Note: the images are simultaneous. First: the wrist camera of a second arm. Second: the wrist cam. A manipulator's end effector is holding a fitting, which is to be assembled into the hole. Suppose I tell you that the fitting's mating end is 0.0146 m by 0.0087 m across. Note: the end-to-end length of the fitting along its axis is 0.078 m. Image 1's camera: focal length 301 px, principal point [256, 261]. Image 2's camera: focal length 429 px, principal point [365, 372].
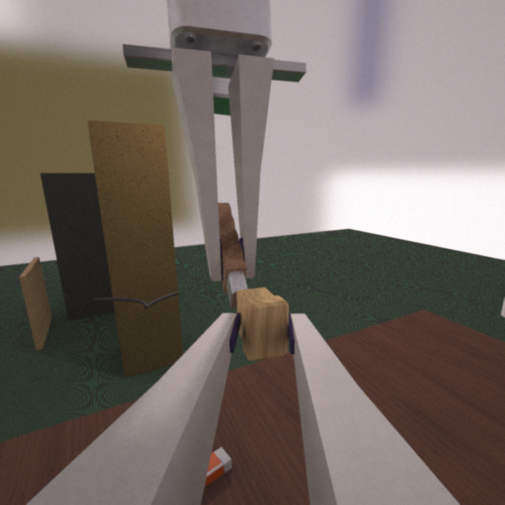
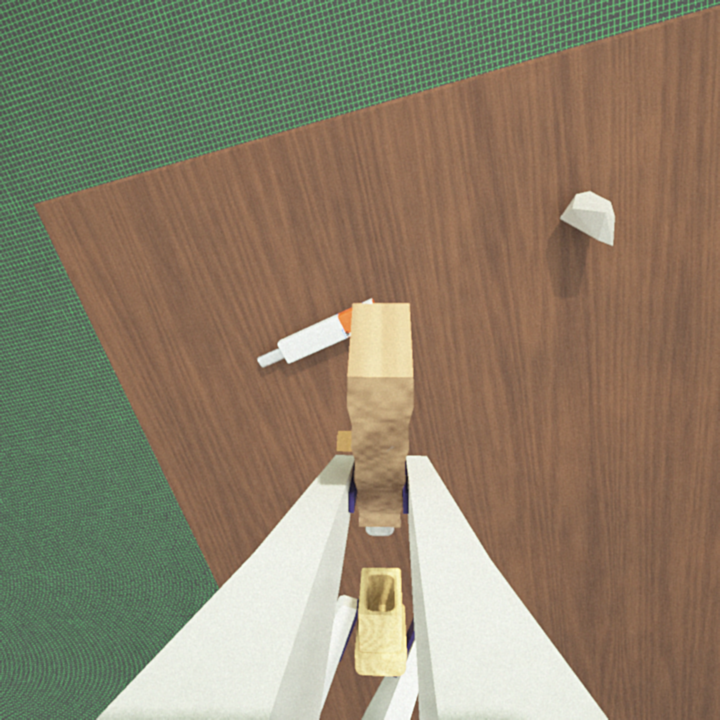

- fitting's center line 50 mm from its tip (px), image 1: [226, 239]
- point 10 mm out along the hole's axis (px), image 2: [380, 564]
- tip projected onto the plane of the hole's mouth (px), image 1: [251, 319]
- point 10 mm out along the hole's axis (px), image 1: [246, 302]
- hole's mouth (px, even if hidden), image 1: [251, 309]

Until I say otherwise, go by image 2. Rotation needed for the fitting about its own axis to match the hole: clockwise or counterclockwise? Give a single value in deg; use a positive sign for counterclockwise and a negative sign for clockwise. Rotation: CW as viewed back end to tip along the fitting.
-1

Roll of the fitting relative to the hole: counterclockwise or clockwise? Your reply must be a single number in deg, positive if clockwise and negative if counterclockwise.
-1
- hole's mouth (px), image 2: [380, 590]
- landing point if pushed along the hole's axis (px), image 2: [380, 579]

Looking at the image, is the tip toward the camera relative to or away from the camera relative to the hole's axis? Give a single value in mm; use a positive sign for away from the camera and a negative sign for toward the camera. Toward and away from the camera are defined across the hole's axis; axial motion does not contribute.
4.4

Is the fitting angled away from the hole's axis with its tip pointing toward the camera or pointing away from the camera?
away

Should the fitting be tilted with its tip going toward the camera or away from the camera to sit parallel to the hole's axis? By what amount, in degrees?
toward, 32 degrees
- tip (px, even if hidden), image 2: [379, 512]
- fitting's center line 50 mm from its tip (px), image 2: [380, 426]

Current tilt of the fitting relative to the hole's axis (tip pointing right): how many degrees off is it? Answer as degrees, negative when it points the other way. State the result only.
0
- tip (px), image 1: [239, 300]
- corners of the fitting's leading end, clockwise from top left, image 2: [367, 491], [392, 491], [393, 535], [365, 534]

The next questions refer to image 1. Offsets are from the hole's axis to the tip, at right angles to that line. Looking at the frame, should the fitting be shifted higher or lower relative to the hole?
Higher

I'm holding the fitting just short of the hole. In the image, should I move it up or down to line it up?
up
